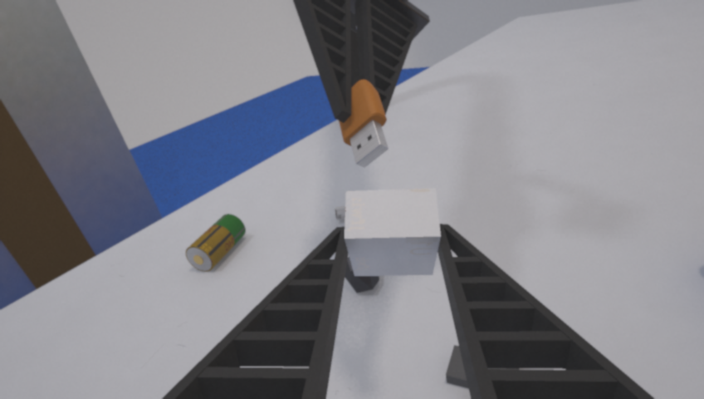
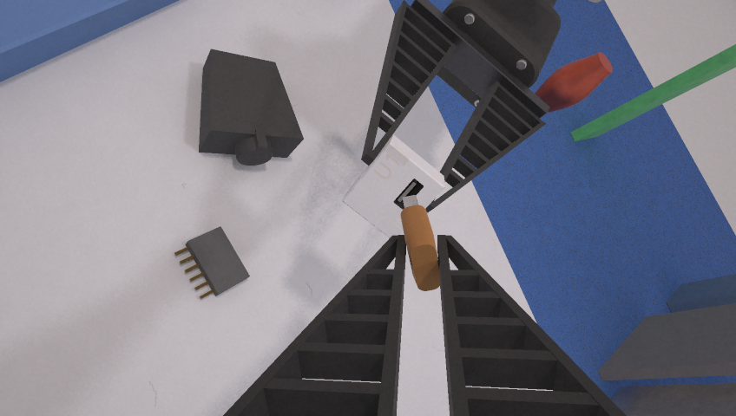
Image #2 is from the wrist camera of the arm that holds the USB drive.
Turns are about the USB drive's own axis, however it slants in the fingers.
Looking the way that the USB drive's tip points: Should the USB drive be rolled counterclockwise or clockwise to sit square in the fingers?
clockwise
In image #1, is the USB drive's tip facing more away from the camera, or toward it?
toward
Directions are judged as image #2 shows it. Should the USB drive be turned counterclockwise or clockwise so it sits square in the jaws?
clockwise
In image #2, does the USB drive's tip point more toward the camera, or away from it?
away
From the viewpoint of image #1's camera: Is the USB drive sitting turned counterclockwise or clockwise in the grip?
clockwise
